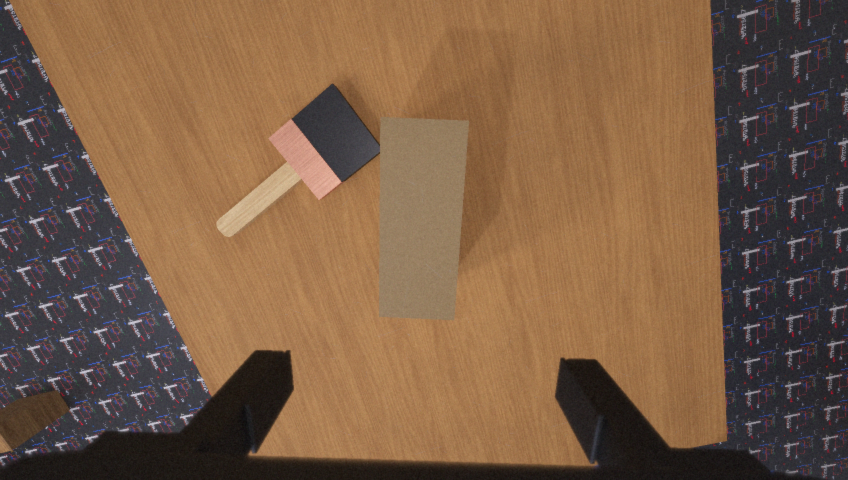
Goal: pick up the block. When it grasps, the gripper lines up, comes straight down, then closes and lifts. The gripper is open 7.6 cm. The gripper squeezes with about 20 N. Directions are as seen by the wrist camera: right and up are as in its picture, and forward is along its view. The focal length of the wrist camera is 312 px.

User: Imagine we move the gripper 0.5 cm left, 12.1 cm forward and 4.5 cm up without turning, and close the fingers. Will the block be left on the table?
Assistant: Yes.
